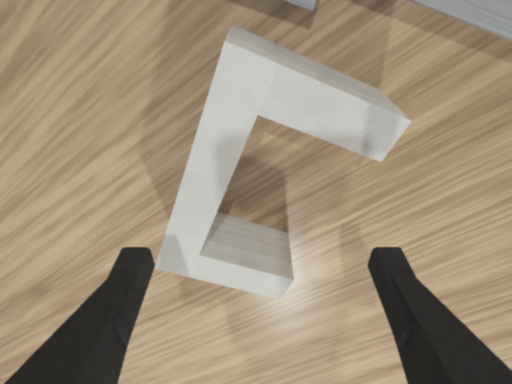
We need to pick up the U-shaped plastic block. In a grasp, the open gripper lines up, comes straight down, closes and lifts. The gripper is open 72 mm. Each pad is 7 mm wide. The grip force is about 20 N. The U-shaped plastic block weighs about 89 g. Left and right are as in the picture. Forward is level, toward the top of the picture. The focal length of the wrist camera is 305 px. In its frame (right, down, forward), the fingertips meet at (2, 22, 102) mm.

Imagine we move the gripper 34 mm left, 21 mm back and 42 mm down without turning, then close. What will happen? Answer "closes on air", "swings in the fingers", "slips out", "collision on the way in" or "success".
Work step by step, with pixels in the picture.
Open fingertips: (115, 220) and (263, 220)
Their height above the table: 12 mm
Way in: clear.
The fingers overlap it by 20 mm from their tips.
Width at the pads: 20 mm
Once gripped, the pads press on it about 20° from head-on.
Weight: about 89 g
Center of mass: (241, 178), 38 mm horizontally from the middle of where it's gripped
The pads can hold that.
Answer: success

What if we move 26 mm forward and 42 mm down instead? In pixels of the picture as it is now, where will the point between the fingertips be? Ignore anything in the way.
(260, 130)

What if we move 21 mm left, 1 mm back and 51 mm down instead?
(215, 175)
